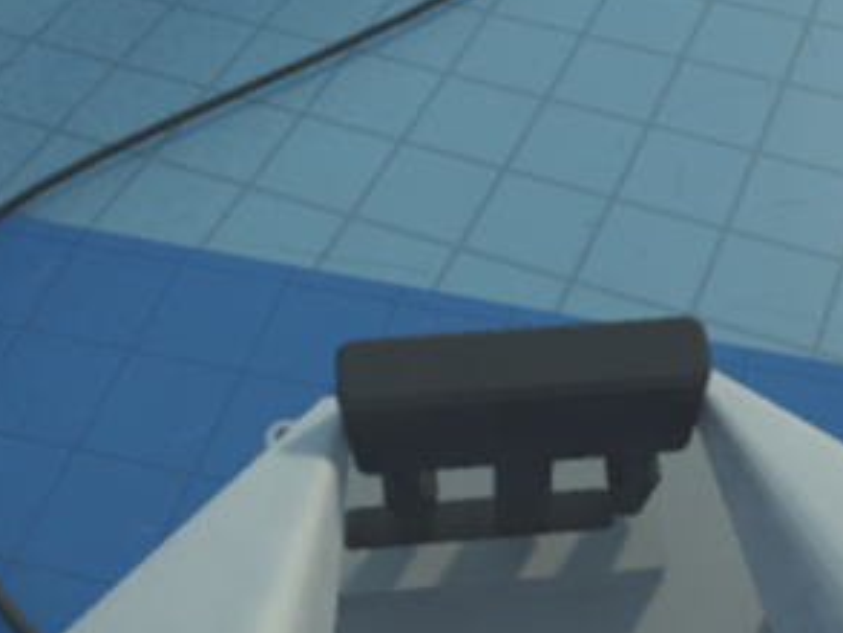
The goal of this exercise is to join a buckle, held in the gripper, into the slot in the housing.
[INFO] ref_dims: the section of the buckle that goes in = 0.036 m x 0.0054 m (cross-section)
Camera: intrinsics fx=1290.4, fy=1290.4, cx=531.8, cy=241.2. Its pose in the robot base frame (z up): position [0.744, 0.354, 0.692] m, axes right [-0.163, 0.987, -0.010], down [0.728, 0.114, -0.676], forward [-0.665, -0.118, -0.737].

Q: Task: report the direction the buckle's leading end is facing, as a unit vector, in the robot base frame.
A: [-0.20, -0.06, -0.98]
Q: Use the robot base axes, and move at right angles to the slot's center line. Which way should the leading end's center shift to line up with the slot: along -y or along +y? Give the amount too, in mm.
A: -y, 5.7 mm
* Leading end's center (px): (521, 505)
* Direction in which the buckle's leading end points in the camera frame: [-0.01, 0.51, 0.86]
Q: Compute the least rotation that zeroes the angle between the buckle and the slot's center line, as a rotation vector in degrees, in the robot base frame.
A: [3, -12, 0]
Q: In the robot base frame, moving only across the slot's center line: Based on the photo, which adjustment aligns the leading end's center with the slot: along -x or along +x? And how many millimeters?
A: +x, 1.9 mm
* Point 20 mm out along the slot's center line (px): (471, 436)
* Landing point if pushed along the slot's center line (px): (521, 512)
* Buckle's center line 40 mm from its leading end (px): (523, 384)
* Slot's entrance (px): (478, 518)
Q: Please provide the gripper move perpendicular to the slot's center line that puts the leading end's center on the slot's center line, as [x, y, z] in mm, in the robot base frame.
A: [1.9, -5.7, 0.0]
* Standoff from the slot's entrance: 1.7 mm
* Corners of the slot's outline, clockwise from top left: (342, 508), (610, 486), (616, 528), (341, 551)
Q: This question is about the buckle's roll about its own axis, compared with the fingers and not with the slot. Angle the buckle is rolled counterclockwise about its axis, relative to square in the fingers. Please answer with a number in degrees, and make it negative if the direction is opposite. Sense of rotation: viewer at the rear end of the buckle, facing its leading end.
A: 0
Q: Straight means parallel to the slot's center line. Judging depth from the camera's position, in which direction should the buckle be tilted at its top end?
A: Away from the camera's position
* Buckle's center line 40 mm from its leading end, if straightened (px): (515, 321)
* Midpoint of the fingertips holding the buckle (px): (519, 397)
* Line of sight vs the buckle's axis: 19°
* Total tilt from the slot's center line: 12°
